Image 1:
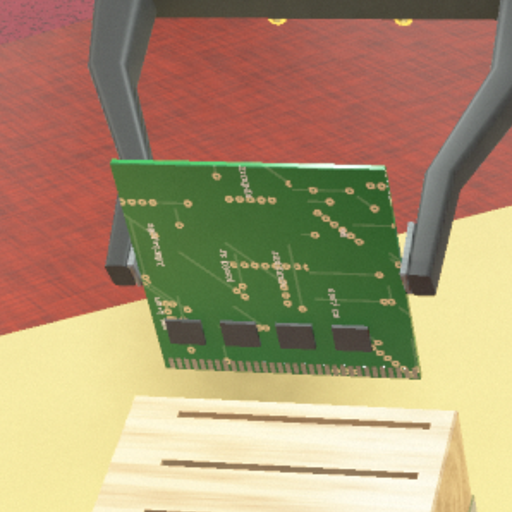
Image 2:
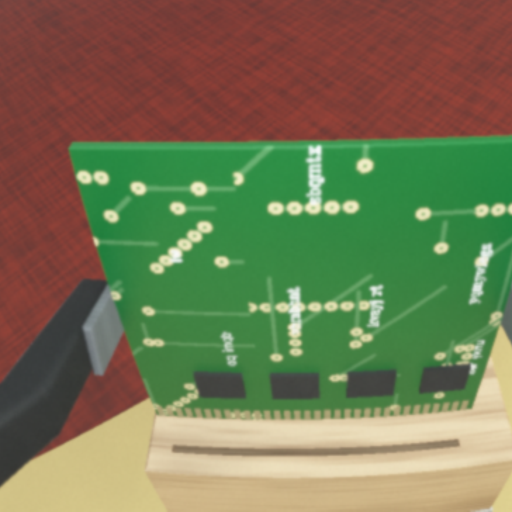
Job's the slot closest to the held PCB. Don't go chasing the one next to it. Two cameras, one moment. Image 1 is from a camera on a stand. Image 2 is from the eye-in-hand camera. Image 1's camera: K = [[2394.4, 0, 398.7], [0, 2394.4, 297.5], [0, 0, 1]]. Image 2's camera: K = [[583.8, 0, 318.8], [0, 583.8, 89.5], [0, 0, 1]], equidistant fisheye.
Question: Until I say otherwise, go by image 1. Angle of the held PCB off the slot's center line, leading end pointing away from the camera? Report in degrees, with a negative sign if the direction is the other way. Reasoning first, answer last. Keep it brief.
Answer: If it were straight, the held PCB would be seen about 47° from end-on
It's seen about 47° from end-on
Its rear end leans 47 - 47 = 0°
Answer: 0

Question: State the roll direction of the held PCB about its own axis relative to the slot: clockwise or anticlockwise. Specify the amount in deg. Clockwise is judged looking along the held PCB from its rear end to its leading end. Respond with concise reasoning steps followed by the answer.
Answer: Across its leading end, its midline runs from (171, 367) to (416, 377)
Matched to the slot, that would run from (171, 367) to (416, 377)
So it's rolled about 0°
Answer: 0°
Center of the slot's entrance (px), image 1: (302, 420)
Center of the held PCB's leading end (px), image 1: (292, 372)
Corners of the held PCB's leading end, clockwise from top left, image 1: (172, 364), (417, 375), (416, 380), (170, 369)
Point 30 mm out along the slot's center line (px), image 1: (283, 334)
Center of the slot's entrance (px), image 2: (315, 452)
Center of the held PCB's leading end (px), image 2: (314, 416)
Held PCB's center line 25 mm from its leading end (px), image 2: (312, 345)
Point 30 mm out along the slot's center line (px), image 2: (314, 382)
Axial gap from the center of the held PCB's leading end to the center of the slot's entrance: 16.8 mm
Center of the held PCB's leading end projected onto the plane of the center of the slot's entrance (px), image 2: (315, 452)
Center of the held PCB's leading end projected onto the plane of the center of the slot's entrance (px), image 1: (303, 419)
